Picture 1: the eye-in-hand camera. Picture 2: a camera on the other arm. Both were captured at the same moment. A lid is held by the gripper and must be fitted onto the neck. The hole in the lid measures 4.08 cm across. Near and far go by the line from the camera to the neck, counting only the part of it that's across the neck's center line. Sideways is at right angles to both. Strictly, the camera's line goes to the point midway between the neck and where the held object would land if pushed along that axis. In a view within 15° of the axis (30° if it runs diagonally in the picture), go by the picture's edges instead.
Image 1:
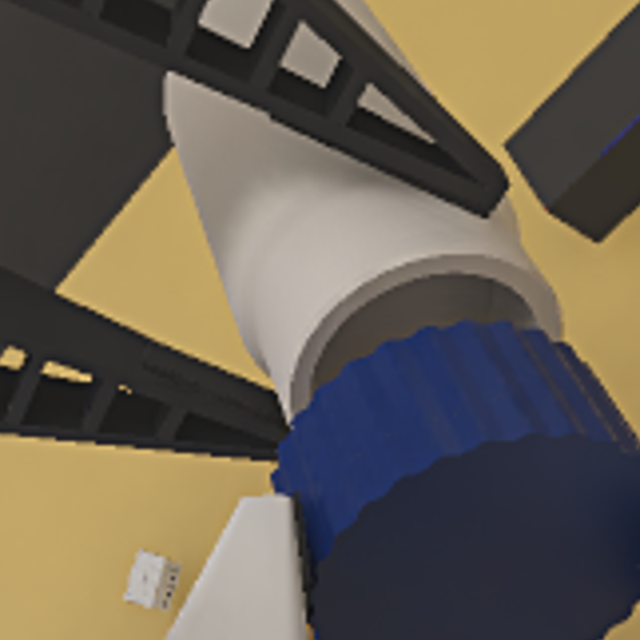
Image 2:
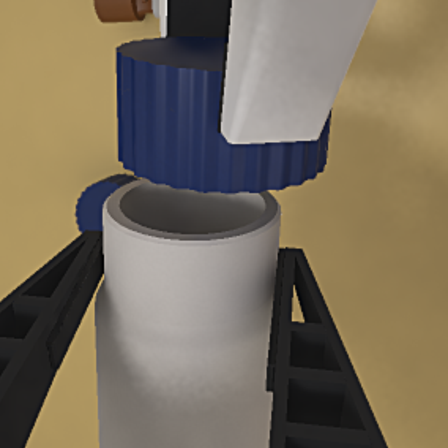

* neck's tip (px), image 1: (424, 376)
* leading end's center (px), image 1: (435, 462)
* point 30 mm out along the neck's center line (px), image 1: (500, 522)
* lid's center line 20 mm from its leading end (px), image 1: (484, 566)
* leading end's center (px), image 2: (223, 154)
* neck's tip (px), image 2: (193, 202)
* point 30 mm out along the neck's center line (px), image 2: (196, 66)
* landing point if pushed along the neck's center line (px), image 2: (221, 201)
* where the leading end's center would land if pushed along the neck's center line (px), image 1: (410, 412)
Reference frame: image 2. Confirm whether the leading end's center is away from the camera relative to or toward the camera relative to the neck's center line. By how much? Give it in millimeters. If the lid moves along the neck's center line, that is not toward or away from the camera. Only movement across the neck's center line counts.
away, 1 mm
